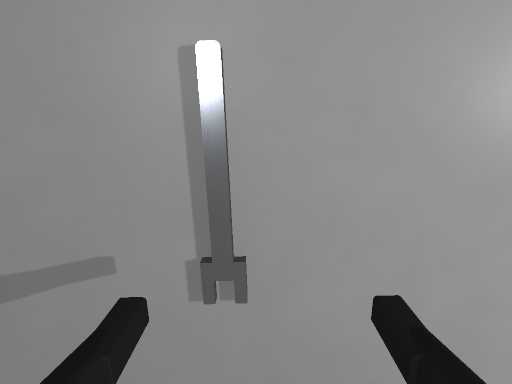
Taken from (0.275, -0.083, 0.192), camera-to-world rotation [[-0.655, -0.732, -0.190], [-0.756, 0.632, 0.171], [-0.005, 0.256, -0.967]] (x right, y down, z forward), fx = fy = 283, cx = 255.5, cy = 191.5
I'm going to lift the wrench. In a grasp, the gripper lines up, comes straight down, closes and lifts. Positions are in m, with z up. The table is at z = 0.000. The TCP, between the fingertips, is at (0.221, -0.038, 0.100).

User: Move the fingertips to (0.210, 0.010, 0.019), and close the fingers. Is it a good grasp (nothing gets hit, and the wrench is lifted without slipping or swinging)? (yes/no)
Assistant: no

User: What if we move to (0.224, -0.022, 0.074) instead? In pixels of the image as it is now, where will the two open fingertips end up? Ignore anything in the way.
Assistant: (141, 288) and (319, 287)

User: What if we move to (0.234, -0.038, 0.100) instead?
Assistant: (123, 287) and (351, 285)

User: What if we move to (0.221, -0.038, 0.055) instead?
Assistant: (179, 255) and (339, 253)
